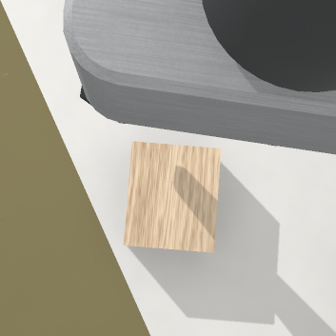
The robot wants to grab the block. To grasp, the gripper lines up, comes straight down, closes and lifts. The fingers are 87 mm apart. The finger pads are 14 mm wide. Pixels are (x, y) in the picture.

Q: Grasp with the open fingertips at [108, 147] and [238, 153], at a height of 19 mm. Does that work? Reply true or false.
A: true
